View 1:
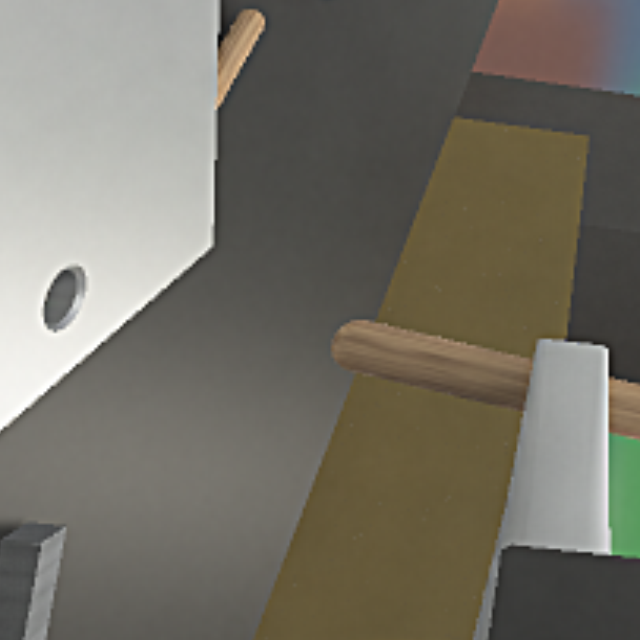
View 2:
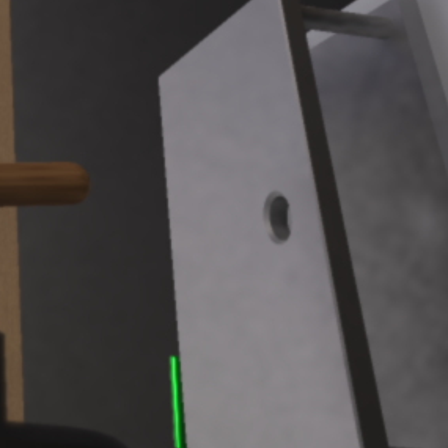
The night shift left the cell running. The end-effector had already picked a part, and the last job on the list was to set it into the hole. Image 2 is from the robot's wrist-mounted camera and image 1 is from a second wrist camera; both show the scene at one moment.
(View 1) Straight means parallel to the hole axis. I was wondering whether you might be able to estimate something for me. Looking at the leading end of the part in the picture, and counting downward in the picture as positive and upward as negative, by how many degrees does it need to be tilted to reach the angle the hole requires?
+6°
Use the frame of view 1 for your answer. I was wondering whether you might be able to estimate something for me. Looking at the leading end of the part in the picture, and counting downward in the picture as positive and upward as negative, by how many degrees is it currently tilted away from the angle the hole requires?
-6°
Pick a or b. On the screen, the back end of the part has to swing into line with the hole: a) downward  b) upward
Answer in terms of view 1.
b
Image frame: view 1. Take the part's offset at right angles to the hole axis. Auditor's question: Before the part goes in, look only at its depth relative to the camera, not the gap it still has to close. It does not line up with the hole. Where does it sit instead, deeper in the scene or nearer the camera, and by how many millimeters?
Deeper in the scene, 3 mm
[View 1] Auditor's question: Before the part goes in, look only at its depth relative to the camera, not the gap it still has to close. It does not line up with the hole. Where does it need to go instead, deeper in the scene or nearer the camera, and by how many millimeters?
Nearer the camera, 3 mm
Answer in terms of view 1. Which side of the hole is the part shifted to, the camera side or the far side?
The far side, 3 mm.
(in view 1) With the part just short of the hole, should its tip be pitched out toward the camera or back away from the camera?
Out toward the camera
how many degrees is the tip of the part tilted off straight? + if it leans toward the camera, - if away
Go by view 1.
-5°
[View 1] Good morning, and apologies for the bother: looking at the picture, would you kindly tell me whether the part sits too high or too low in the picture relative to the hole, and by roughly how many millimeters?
Too low, by 1 mm
